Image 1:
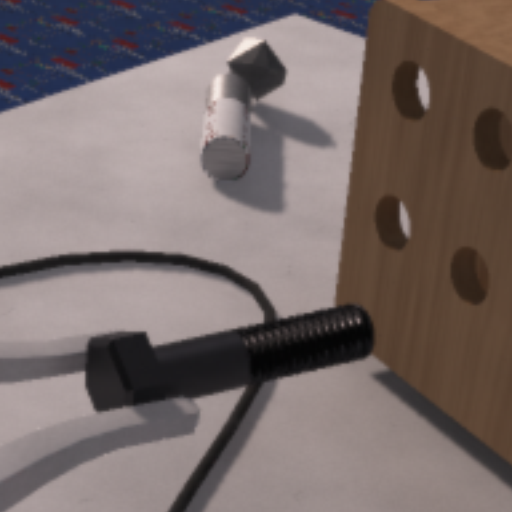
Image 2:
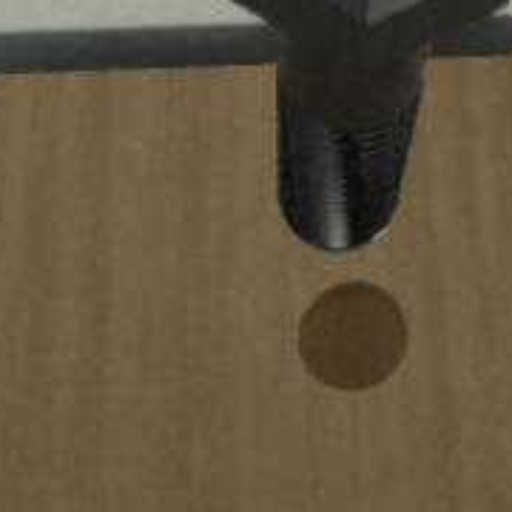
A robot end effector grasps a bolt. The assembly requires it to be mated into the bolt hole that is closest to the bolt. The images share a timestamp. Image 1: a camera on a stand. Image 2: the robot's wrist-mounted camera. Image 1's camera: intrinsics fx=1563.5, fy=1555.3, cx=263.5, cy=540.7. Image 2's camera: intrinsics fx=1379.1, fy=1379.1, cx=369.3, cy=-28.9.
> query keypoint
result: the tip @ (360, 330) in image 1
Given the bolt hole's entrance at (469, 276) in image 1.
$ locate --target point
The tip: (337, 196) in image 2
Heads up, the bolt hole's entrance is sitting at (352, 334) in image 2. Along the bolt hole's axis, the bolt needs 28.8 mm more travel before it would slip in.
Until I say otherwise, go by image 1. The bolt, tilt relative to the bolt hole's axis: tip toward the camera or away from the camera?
toward
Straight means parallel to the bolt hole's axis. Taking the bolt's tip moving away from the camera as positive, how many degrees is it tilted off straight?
-2°
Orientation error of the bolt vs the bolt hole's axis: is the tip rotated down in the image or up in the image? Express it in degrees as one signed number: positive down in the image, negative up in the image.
2
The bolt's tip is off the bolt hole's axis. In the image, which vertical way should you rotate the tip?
Up
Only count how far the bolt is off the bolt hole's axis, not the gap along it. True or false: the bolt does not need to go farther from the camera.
True
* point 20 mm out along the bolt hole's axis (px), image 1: (394, 295)
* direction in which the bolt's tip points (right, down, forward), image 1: [0.86, -0.25, 0.45]
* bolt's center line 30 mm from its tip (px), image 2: (351, 60)
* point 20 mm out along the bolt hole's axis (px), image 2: (352, 280)
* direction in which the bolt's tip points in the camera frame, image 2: [-0.06, 0.50, 0.87]
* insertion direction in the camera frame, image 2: [-0.01, 0.50, 0.87]
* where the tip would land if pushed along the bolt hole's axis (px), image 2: (340, 285)
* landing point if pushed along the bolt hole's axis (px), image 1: (468, 302)
